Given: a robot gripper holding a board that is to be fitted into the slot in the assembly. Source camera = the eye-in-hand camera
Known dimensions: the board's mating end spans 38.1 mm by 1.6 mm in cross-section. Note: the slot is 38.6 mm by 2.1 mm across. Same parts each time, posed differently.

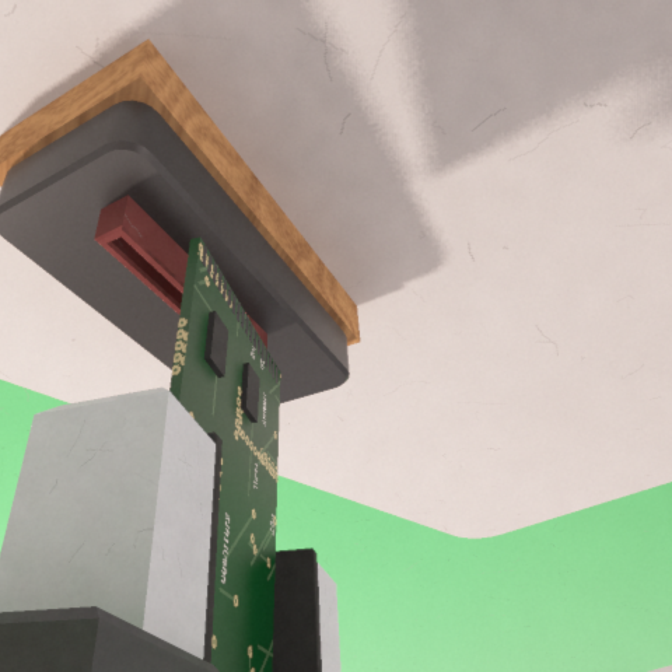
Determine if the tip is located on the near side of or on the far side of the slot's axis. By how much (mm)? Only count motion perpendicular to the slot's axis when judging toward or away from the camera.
near side, 1.8 mm
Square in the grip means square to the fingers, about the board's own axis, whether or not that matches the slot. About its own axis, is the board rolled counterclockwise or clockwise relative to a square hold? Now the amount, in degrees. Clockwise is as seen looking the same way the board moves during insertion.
0°
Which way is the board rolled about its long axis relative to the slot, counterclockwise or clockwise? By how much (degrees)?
clockwise, 12°
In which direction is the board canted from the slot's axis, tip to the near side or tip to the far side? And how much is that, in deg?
near side, 1°
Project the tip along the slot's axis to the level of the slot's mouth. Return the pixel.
(241, 306)

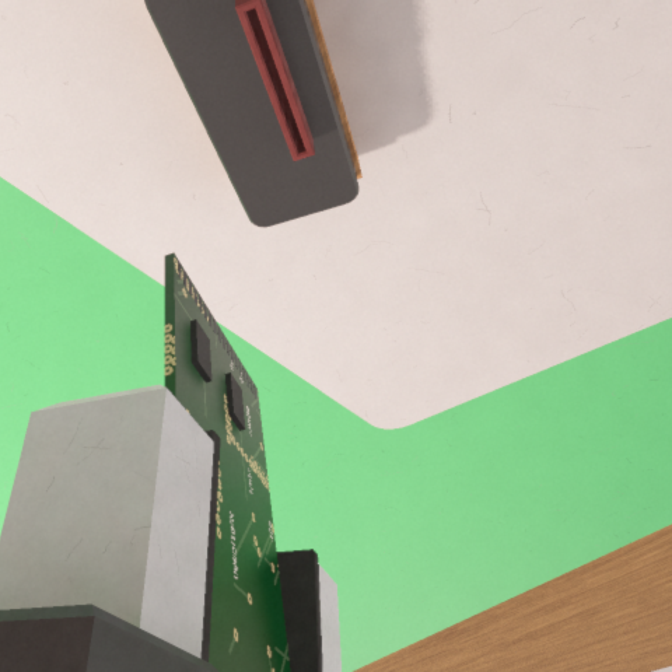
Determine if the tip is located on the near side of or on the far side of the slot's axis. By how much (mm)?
far side, 3.9 mm
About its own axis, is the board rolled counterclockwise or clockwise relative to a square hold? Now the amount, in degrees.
0°
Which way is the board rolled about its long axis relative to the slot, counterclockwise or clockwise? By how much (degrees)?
0°
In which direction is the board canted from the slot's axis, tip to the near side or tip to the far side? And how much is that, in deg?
far side, 3°
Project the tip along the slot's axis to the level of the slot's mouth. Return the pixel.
(218, 107)

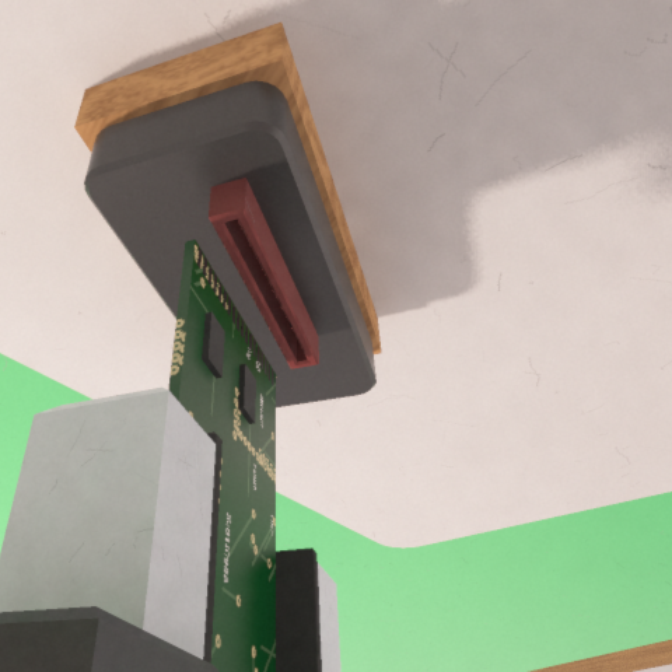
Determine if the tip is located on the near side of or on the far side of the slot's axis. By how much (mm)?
far side, 1.4 mm
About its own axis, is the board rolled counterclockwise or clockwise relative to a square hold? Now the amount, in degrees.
0°
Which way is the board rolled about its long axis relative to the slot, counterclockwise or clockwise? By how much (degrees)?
counterclockwise, 1°
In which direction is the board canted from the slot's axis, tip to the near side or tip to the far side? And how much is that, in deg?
0°
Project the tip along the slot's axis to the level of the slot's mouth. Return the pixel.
(236, 306)

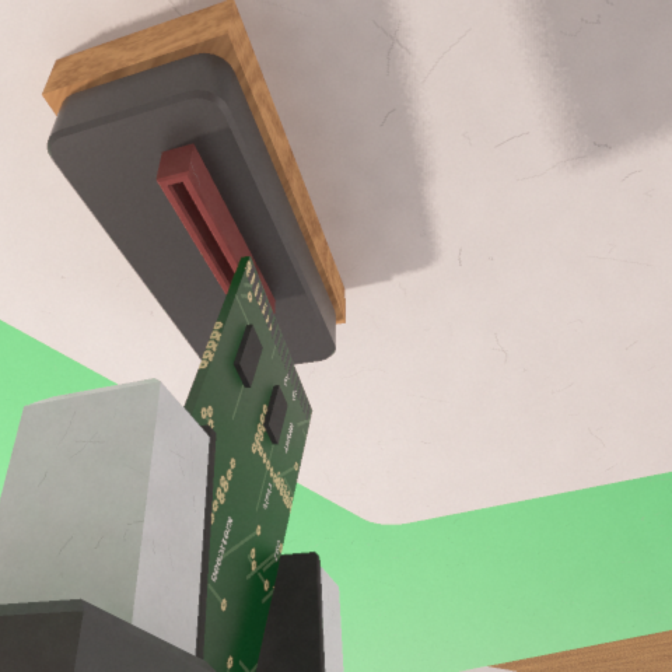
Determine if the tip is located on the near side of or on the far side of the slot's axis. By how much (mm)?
far side, 4.4 mm
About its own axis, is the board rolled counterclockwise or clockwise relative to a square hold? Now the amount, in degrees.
counterclockwise, 1°
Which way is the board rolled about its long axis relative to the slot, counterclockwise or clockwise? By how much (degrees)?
0°
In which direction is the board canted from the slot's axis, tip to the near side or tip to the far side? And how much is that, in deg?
far side, 7°
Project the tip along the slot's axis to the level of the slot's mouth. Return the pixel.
(283, 284)
